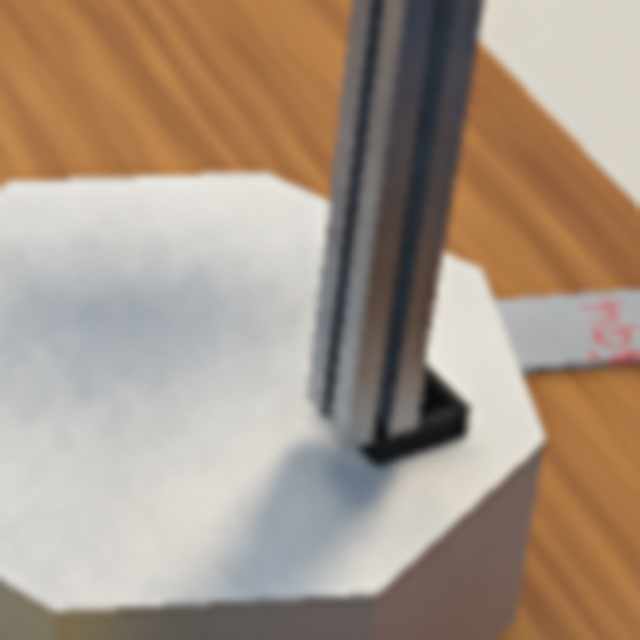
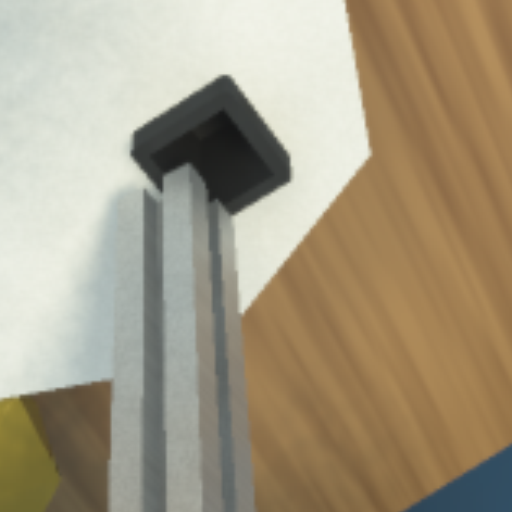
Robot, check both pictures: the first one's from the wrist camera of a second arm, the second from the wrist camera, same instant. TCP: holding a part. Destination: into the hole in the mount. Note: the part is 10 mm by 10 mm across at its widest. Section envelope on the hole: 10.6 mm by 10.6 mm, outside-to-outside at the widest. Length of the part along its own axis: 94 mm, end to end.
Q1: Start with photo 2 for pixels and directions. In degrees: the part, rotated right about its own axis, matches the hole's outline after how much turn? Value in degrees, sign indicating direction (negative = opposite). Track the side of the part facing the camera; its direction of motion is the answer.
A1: -3
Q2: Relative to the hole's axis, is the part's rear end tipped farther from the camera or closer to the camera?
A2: farther
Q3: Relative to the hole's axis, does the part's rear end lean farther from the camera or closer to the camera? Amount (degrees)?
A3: farther, 6°
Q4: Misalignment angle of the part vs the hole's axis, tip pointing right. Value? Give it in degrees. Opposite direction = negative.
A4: -1
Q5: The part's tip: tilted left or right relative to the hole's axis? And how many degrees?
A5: left, 1°
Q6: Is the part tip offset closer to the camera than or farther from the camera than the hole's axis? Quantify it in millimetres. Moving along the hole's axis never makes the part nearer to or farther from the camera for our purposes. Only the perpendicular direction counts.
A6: farther, 5.6 mm
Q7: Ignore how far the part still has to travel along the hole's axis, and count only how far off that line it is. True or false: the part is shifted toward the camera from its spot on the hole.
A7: False
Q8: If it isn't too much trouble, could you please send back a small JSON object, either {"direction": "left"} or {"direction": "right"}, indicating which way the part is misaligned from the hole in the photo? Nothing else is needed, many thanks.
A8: {"direction": "left"}
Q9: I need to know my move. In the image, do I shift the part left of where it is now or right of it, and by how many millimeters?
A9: Right of it, 4.3 mm
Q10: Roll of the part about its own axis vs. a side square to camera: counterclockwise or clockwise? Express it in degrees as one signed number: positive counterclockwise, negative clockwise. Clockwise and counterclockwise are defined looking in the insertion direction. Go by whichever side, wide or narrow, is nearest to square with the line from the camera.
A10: 31
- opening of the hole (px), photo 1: [396, 393]
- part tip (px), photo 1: [360, 412]
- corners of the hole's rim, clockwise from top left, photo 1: [338, 382], [408, 359], [455, 405], [383, 429]
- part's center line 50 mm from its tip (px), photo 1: [405, 87]
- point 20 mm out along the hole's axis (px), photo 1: [410, 262]
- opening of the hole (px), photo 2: [212, 165]
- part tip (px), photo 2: [175, 210]
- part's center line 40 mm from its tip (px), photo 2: [182, 461]
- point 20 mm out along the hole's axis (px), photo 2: [214, 259]
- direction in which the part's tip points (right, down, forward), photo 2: [-0.04, -0.68, 0.74]
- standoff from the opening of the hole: 0.9 mm
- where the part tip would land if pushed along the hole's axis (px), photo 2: [176, 206]
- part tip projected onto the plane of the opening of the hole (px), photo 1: [360, 417]
